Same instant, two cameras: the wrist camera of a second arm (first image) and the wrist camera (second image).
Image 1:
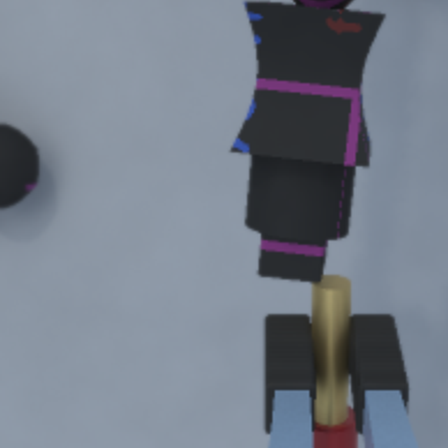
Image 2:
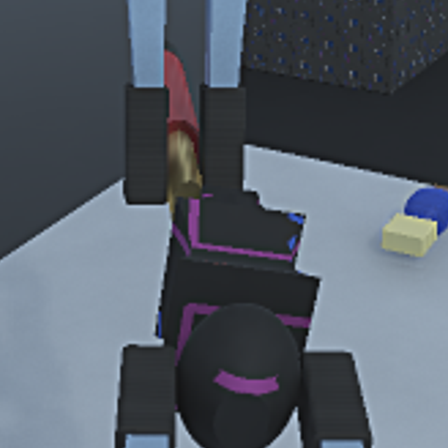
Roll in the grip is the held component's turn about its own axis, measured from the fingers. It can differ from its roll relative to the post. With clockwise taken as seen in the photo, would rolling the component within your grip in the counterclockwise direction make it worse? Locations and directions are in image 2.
No
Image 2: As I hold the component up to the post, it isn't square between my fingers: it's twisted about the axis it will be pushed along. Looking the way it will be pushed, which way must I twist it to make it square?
Counterclockwise
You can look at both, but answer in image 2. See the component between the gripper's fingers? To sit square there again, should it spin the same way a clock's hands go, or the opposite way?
It should spin the opposite way to a clock's hands, by 6.3°.
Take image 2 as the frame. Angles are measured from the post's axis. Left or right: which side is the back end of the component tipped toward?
Left
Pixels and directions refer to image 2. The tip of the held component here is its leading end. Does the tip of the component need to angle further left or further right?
Further left
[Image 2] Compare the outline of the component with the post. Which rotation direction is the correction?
Counterclockwise
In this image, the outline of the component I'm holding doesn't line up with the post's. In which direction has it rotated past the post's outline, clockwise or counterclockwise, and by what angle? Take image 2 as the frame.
Clockwise, 6.3°.
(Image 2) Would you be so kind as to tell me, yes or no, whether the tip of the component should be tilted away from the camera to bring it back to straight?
No
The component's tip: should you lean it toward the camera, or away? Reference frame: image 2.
toward
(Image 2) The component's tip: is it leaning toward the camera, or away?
away
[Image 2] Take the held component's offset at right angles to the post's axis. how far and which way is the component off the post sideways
7 mm right
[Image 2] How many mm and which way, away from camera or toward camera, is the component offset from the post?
5 mm away from the camera.
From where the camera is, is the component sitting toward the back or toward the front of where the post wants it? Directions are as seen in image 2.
back
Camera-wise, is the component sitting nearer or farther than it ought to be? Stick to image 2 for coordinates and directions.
farther
